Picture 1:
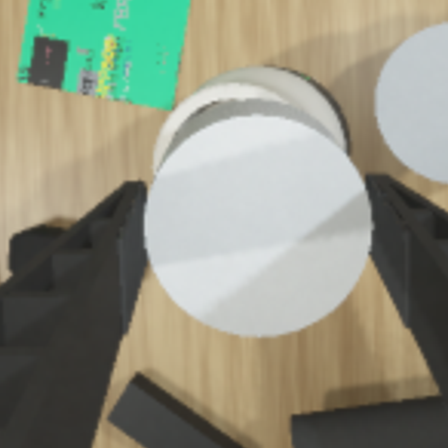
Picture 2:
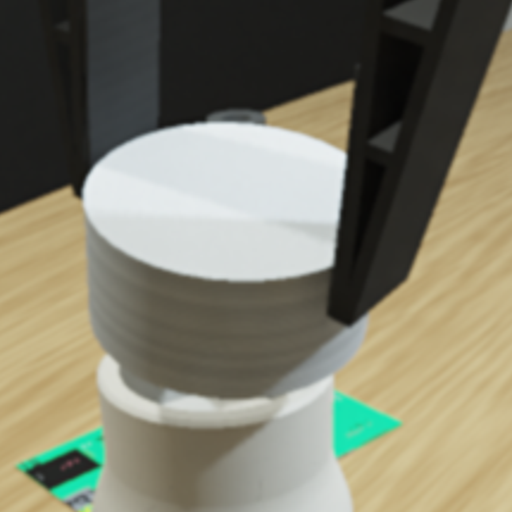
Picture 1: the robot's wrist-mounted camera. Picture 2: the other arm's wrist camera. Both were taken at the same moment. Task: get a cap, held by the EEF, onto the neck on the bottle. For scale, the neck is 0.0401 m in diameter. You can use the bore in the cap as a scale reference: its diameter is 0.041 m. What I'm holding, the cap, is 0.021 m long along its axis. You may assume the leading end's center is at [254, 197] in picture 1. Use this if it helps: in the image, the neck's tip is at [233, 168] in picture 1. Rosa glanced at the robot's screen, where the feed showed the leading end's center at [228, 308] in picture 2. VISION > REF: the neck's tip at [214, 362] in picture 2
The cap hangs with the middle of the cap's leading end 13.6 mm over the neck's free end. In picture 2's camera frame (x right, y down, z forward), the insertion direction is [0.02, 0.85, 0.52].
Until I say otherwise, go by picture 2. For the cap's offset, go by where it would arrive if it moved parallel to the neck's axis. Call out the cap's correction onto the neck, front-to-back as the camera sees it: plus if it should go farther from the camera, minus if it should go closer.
+8.1 mm
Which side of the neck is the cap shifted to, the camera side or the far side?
The camera side, 8.1 mm.
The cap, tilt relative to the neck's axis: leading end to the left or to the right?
Left
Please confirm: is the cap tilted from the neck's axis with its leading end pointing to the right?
No
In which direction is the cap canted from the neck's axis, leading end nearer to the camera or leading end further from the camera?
Further
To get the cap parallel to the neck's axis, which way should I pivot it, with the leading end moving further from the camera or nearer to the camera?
Nearer
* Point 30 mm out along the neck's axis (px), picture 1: [205, 185]
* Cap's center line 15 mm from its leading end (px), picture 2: [232, 228]
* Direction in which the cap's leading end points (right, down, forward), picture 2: [-0.06, 0.72, 0.69]
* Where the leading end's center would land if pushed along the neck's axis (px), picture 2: [230, 385]
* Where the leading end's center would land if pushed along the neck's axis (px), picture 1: [263, 188]
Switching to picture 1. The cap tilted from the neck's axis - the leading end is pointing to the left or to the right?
Left
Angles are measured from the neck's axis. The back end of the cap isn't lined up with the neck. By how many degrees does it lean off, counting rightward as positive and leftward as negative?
+11°
